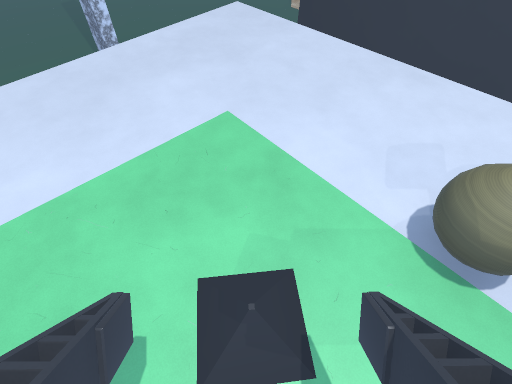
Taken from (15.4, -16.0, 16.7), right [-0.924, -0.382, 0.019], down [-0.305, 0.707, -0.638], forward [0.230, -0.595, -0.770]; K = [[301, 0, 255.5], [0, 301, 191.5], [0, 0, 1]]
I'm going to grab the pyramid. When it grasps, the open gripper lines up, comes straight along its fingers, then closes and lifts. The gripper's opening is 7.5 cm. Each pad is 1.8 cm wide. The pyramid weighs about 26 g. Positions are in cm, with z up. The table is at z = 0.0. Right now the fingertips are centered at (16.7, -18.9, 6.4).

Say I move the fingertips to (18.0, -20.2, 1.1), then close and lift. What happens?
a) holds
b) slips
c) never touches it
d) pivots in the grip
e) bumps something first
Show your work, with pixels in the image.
Open fingertips: (159, 315) and (309, 314)
Their height above the table: 1.1 cm
Way in: clear.
The fingers overlap it by 1.4 cm from their tips.
They meet a corner or a slope.
That's too steep for friction to hold.
Answer: b

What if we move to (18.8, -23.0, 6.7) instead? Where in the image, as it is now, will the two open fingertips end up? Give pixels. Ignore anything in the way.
(149, 199) and (328, 199)

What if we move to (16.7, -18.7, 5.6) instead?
(135, 329) and (352, 328)

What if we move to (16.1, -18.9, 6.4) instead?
(147, 324) and (378, 323)

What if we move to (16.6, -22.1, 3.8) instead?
(194, 268) and (357, 267)

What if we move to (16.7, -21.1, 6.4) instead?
(170, 258) and (370, 258)

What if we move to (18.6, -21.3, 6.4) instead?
(130, 238) and (322, 238)
